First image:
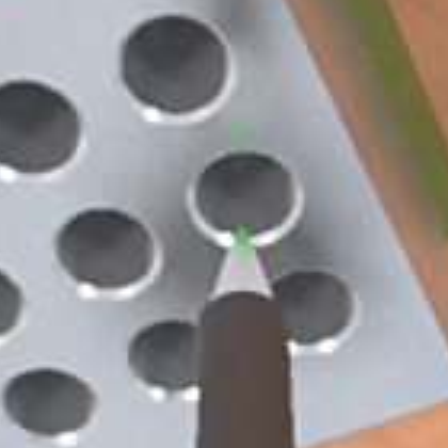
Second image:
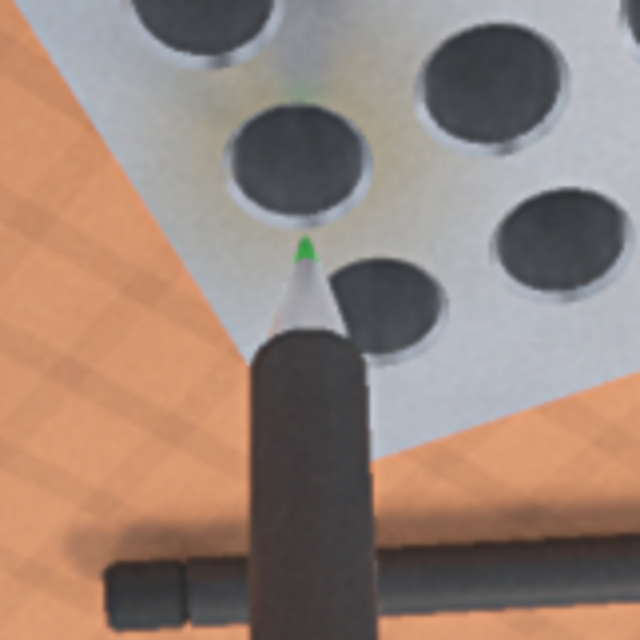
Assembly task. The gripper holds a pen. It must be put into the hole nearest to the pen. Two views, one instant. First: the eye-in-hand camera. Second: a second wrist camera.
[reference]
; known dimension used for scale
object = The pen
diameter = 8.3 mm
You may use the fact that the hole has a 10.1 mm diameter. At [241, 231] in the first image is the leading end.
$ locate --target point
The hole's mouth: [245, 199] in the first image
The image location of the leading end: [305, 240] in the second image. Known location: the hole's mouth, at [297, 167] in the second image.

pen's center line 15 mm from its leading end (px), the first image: [243, 333]
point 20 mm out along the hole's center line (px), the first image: [248, 331]
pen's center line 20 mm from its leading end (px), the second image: [309, 433]
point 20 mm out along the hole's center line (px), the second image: [300, 350]
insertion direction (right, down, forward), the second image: [-0.02, -0.82, 0.58]
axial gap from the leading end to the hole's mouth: 6.9 mm
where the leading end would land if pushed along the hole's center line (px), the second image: [304, 181]
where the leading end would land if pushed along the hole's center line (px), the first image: [240, 189]
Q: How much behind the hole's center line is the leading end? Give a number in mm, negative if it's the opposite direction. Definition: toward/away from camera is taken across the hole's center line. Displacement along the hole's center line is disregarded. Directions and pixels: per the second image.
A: 1.2
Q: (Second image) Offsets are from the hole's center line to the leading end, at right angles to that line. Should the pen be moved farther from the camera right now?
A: No
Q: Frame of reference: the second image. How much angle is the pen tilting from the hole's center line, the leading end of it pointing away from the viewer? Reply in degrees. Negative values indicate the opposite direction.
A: 0.0
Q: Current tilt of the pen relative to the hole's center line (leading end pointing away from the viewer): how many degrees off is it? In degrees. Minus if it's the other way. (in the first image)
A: 0.0
